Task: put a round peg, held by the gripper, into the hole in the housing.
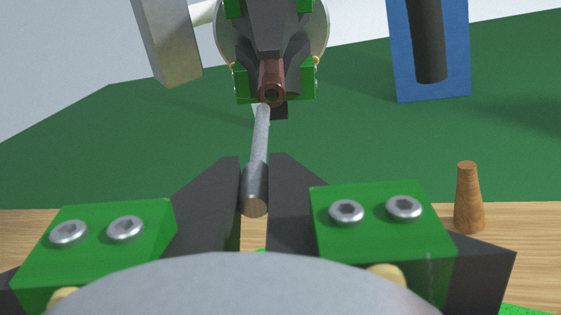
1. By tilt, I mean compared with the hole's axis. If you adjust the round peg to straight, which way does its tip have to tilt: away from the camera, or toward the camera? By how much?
Away from the camera, 5.1 degrees

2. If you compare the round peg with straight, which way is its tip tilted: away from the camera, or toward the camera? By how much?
Toward the camera, 5.1 degrees

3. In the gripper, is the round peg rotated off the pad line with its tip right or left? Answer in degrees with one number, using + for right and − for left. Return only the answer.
3.5

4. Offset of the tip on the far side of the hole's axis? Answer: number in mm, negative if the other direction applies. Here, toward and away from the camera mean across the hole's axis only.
3.9

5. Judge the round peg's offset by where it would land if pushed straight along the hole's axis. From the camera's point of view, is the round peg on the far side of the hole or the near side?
The far side

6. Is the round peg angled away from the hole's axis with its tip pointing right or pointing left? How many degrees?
Right, 1.9°

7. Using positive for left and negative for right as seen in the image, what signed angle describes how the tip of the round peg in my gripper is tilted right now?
-1.9°
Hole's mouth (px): (271, 95)
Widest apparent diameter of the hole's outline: 15 px
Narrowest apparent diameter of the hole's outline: 14 px
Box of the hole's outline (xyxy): [264, 88, 278, 102]
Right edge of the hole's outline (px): (278, 95)
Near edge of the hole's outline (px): (271, 88)
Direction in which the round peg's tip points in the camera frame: [0.02, -0.60, 0.80]
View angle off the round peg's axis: 29.9°
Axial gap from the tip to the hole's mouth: 2.2 mm
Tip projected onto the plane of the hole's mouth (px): (263, 106)
